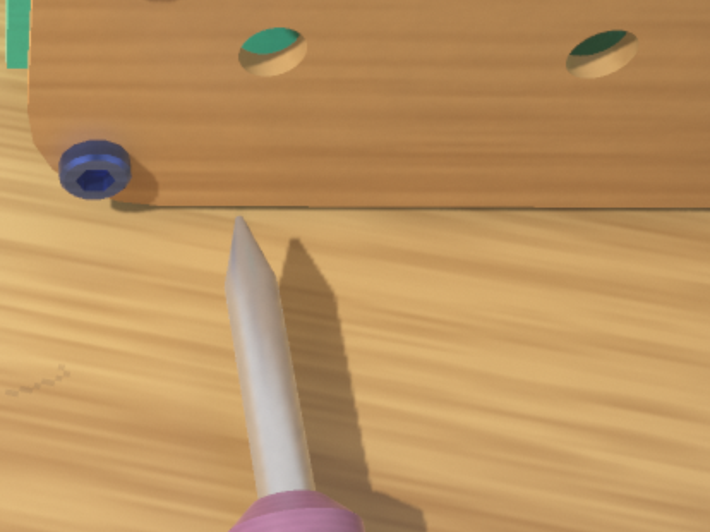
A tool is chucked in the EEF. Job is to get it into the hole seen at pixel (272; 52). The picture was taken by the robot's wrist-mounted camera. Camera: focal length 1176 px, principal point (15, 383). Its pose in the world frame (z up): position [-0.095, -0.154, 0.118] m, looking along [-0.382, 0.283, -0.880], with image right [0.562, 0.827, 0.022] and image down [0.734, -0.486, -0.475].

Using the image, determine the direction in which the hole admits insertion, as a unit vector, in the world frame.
[-0.83, 0.55, 0.00]
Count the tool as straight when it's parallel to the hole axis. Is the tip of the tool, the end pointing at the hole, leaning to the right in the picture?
No
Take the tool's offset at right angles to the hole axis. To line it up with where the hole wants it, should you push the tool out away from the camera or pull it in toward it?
Pull in
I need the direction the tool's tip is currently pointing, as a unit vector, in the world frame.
[-0.86, 0.51, 0.03]
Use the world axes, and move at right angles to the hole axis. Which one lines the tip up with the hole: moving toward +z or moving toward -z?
+z
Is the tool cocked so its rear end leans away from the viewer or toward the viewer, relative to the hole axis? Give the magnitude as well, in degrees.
Away, 3°
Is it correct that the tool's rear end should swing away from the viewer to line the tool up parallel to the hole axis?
No
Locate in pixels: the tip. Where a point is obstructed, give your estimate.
(239, 217)
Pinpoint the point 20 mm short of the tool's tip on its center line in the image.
(280, 459)
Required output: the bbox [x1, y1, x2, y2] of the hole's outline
[238, 27, 306, 76]
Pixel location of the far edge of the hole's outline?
(275, 75)
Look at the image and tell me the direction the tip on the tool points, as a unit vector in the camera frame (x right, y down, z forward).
[-0.06, -0.90, 0.44]
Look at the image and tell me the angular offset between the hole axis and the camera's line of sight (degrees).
47°
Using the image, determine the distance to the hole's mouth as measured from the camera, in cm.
8.8 cm
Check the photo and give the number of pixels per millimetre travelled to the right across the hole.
14.7
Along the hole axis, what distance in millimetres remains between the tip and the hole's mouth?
6 mm
